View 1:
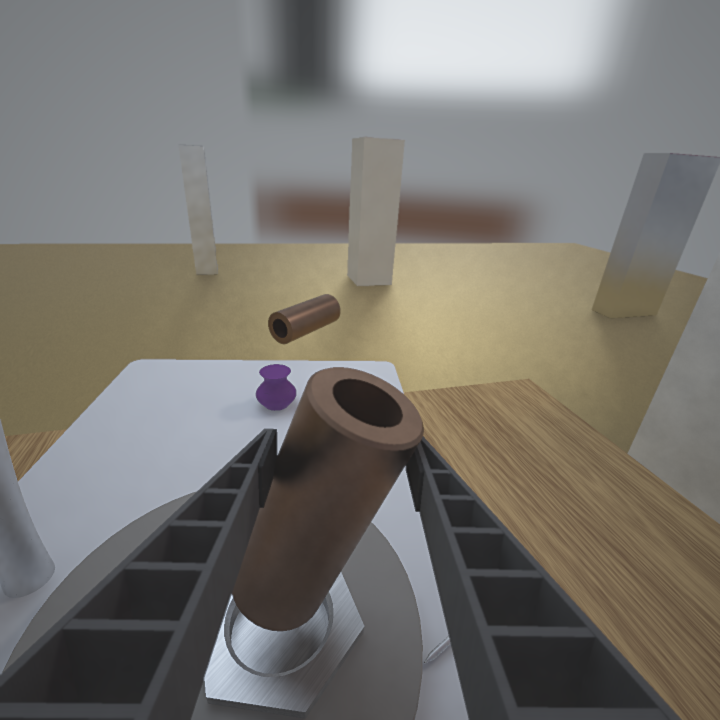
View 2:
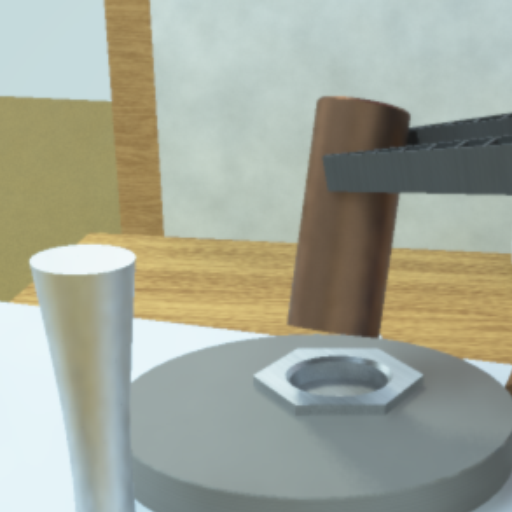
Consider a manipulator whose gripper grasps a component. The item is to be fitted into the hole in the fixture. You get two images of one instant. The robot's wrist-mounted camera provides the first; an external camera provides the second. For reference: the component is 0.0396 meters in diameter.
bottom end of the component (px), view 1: (278, 579)
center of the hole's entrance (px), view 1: (280, 614)
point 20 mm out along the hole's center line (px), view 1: (278, 585)
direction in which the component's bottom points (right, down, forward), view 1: [-0.38, 0.82, 0.43]
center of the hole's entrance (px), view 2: (339, 375)
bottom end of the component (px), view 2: (333, 331)
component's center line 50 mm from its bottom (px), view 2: (349, 213)
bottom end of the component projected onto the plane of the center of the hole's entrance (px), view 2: (333, 374)
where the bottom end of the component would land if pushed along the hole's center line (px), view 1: (280, 608)
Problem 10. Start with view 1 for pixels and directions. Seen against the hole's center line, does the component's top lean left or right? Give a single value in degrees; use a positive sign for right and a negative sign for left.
19
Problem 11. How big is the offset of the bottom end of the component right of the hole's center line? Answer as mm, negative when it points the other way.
0.5
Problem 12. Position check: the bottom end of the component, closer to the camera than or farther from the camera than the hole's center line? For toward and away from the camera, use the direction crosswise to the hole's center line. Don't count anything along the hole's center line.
farther
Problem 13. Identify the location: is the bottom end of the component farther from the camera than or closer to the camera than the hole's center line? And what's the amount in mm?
farther, 2.6 mm
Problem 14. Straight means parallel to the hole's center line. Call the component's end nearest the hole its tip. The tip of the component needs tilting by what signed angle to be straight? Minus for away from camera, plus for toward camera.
+5°
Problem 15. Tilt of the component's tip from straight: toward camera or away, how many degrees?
Away, 5°
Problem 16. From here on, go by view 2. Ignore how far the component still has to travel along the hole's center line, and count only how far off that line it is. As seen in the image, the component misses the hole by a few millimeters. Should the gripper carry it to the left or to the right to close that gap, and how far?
To the right, 2.5 mm
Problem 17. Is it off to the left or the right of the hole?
left
